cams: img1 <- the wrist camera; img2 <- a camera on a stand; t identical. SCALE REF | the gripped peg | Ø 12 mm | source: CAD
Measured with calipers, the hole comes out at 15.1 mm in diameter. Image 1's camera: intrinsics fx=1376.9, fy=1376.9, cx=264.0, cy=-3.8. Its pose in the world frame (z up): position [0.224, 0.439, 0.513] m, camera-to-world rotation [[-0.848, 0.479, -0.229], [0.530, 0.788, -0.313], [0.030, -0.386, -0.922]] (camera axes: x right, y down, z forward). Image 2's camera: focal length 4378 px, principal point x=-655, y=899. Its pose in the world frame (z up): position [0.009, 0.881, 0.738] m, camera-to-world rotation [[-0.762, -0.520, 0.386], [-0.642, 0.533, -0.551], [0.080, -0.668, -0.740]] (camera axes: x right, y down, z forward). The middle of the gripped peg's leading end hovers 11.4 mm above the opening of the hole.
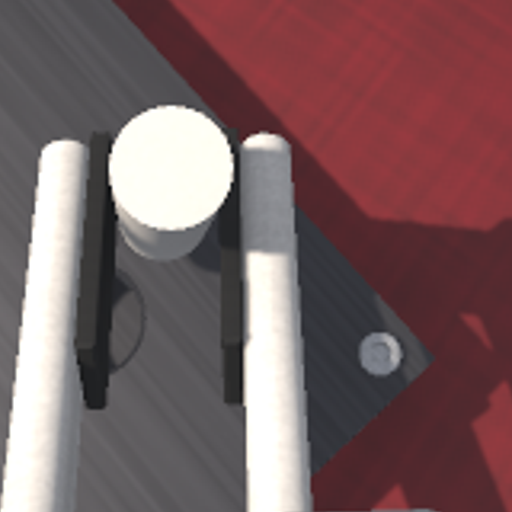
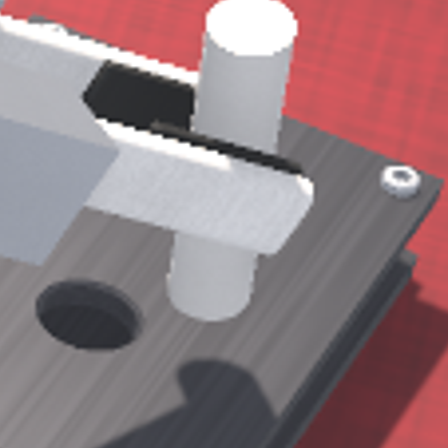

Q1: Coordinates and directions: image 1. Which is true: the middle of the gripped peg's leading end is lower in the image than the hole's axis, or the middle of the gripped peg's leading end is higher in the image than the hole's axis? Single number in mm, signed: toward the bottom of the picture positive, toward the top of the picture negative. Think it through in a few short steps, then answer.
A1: Tip at x=163, y=215, hole at x=86, y=319
Gap along the axis ≈ 11.4 mm
Pushed straight in, it lands at x=166, y=234
Its miss has a component of 85.7 px toward the top of the picture
Scale that way ≈ 7.18 px/mm
Offset = 85.7 / 7.18 = 11.9 mm
So: -11.9
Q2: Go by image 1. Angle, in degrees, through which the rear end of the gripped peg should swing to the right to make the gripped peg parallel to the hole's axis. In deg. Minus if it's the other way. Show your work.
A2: Tip at x=163, y=215
50 mm back along its center line: x=170, y=169
If it were straight, that would be at x=145, y=95
The difference has a component of 27.8 px to the right
At about 10.09 px/mm, that's 27.8 / 10.09 = 2.8 mm
Its rear end leans asin(2.8 / 50) = 3° that way, so its tip points to the left
So: -3
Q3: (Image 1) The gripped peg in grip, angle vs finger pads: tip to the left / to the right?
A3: Left
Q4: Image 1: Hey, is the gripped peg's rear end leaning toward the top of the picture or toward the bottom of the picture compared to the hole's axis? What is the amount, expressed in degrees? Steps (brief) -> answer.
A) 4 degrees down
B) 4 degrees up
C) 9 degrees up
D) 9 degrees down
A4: Tip at x=163, y=215
50 mm back along its center line: x=170, y=169
If it were straight, that would be at x=145, y=95
The difference has a component of 72.4 px toward the bottom of the picture
At about 9.67 px/mm, that's 72.4 / 9.67 = 7.5 mm
Its rear end leans asin(7.5 / 50) = 9° that way, so its tip points toward the top of the picture
So: D
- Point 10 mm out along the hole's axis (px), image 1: x=79, y=306
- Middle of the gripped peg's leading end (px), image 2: x=208, y=290
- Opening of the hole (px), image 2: x=89, y=315
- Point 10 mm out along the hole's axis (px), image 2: x=103, y=263
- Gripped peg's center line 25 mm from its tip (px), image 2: x=228, y=167
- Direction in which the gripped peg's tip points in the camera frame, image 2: [0.05, 0.59, 0.80]
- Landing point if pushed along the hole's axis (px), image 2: x=191, y=349
